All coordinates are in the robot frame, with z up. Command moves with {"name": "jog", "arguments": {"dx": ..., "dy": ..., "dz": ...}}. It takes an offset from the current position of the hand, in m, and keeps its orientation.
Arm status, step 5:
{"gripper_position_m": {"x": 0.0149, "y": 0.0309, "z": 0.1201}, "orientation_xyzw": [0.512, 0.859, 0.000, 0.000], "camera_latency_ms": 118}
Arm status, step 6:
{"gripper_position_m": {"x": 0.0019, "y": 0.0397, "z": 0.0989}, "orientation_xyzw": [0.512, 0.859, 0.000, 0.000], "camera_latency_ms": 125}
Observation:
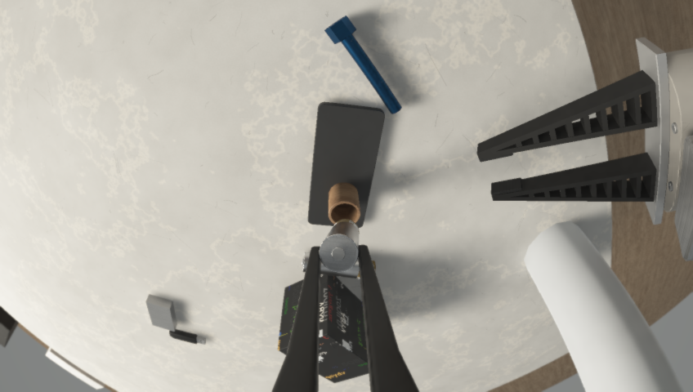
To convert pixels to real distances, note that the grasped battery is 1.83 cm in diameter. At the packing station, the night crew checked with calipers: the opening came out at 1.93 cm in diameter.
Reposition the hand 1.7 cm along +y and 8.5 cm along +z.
{"name": "jog", "arguments": {"dx": 0.0000, "dy": 0.0170, "dz": 0.0850}}

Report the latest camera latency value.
125 ms

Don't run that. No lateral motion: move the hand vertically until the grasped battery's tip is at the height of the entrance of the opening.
{"name": "jog", "arguments": {"dx": 0.0000, "dy": 0.0000, "dz": -0.0197}}
